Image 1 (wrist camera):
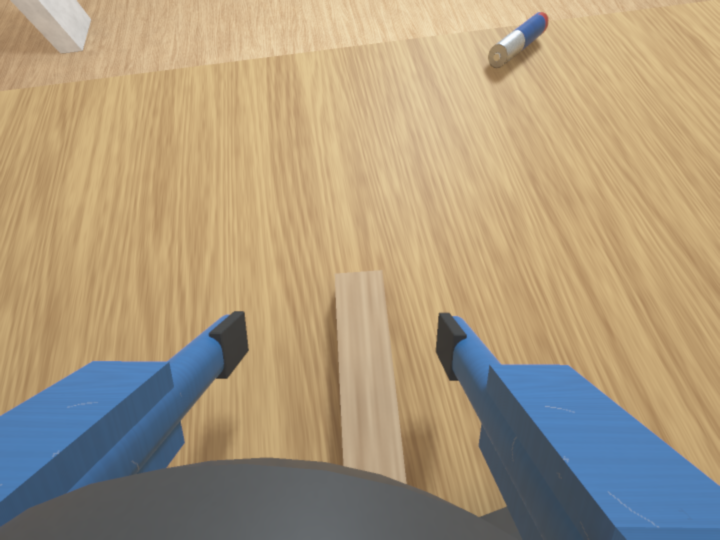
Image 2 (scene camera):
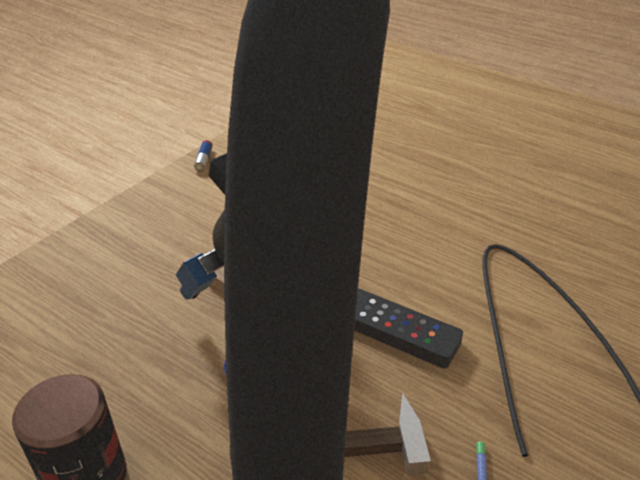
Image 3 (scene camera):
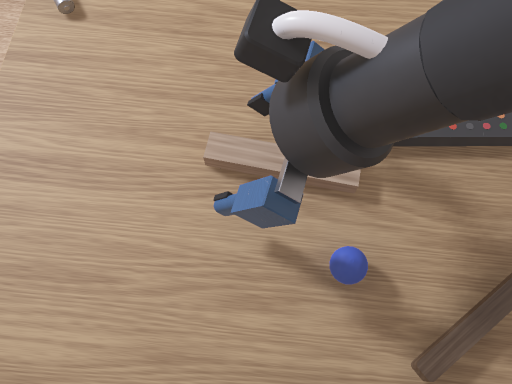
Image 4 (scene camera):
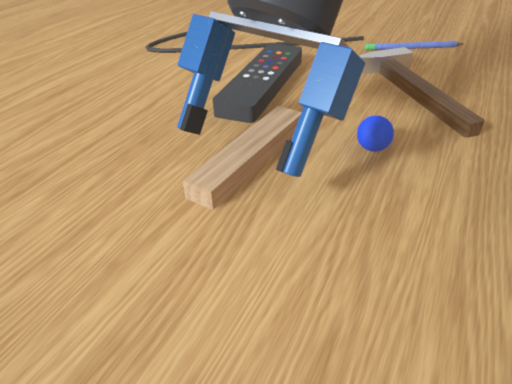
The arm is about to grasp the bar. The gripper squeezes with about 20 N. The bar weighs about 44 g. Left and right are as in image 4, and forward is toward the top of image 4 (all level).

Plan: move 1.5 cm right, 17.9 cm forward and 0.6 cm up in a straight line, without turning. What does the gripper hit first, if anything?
Nothing
